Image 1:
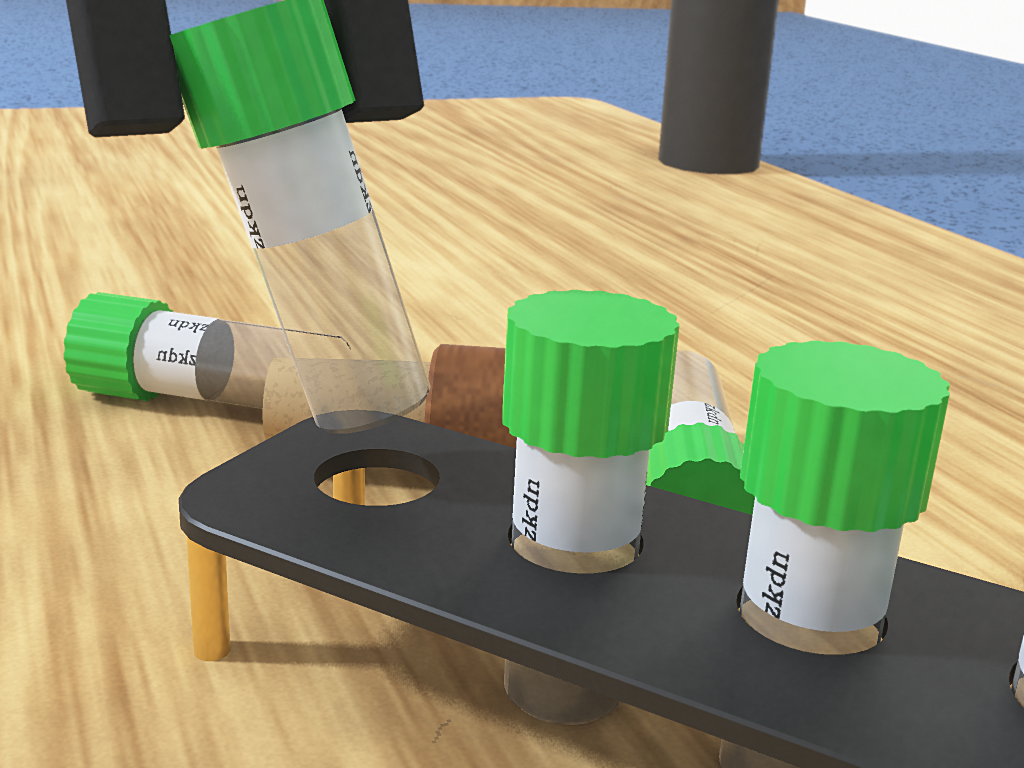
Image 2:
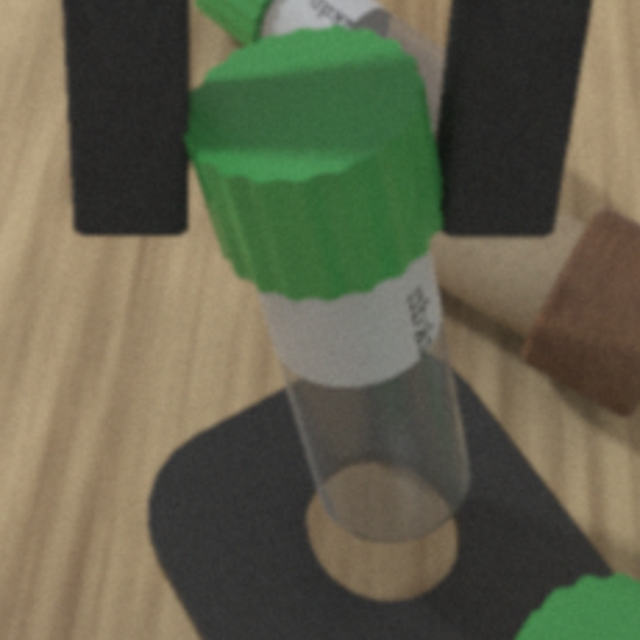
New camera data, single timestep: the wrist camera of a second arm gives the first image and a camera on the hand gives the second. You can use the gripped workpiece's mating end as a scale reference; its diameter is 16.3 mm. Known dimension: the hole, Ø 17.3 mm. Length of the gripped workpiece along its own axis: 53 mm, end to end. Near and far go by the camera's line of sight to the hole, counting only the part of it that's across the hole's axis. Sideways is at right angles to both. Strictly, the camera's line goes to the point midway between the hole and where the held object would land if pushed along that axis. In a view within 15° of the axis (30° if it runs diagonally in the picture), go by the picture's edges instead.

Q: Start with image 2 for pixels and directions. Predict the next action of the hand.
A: Tilt the gripped workpiece's upper end 18° right and 7° toward the camera, pivoting on its tip. Move the gripped workpiece 0.8 mm toward the camera. Then guide it straight in.
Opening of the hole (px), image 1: [377, 475]
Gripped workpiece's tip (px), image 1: [375, 409]
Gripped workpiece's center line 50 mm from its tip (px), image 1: [250, 42]
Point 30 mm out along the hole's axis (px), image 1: [378, 267]
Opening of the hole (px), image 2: [384, 523]
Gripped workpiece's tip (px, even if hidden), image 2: [394, 481]
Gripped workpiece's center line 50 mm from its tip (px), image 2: [308, 129]
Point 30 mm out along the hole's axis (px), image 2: [420, 402]
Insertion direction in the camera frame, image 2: [-0.02, 0.61, 0.79]
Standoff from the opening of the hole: 9.7 mm
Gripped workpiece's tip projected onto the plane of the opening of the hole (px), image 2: [383, 516]
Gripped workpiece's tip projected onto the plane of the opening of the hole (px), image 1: [374, 473]
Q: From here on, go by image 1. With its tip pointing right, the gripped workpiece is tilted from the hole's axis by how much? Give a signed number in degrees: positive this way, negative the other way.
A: 18
